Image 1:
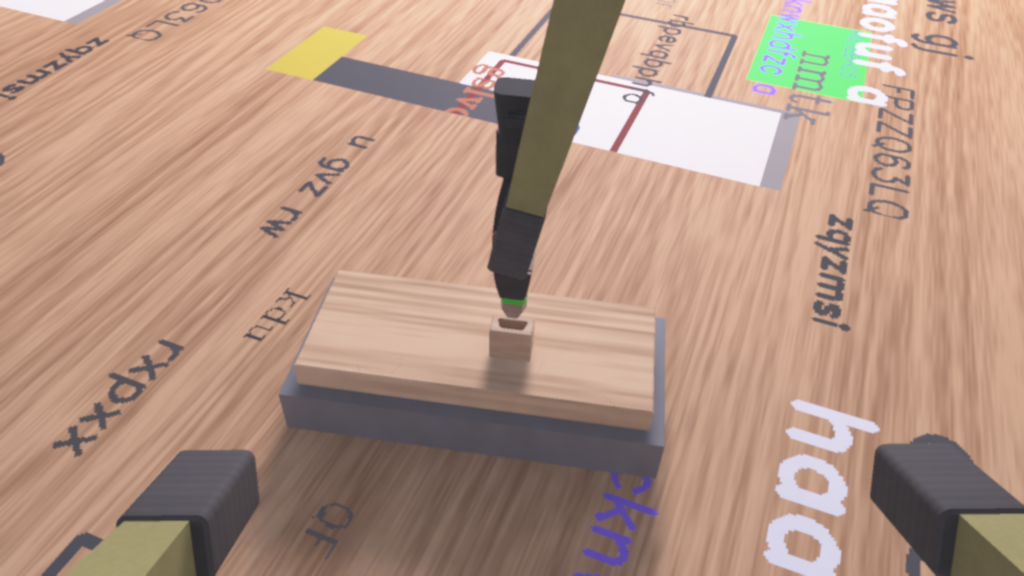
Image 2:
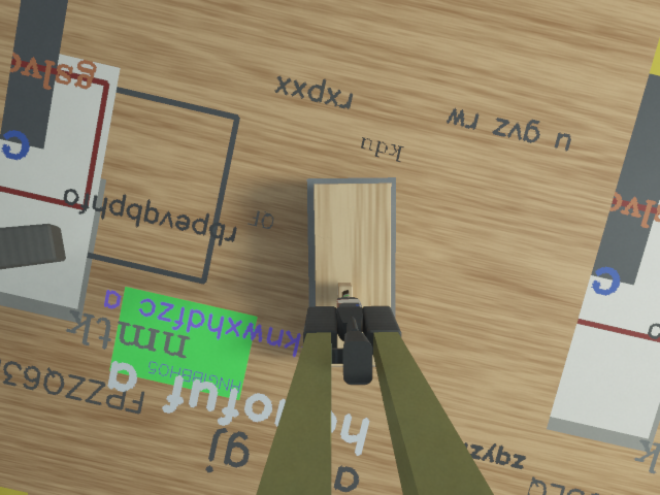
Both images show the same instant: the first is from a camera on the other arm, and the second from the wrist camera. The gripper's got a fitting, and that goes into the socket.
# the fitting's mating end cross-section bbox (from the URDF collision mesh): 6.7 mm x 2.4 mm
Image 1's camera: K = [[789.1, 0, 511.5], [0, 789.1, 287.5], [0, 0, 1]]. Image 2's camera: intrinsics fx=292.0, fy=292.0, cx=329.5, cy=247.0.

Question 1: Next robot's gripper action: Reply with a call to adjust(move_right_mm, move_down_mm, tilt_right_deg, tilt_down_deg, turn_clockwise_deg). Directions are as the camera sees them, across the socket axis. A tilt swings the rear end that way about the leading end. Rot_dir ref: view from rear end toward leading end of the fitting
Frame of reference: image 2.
adjust(0.0, 0.0, 0, 0, 0)
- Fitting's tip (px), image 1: (512, 316)
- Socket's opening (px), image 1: (512, 324)
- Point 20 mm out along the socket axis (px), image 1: (514, 265)
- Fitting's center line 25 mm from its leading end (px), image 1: (515, 240)
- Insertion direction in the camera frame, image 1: [-0.03, 0.73, 0.68]
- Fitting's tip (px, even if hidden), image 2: (345, 299)
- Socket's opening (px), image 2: (345, 297)
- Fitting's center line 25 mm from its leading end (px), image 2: (348, 315)
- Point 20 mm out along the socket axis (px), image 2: (347, 309)
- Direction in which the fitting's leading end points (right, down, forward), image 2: [0.01, -0.06, 1.00]
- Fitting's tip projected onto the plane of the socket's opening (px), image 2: (345, 297)
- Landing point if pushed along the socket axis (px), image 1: (512, 324)
